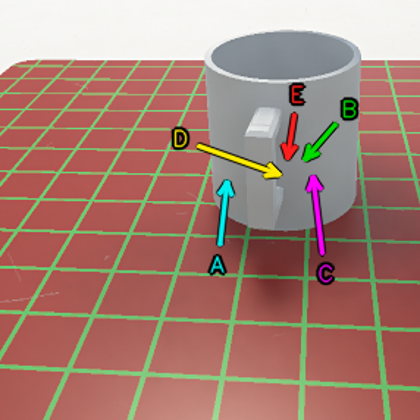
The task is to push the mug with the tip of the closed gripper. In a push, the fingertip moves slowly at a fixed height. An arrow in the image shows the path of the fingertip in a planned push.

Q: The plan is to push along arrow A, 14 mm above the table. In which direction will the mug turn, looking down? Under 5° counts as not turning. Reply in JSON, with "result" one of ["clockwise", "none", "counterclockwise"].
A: {"result": "clockwise"}

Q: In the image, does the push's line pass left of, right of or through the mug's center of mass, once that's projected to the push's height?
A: Left of it

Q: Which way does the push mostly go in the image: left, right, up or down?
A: up
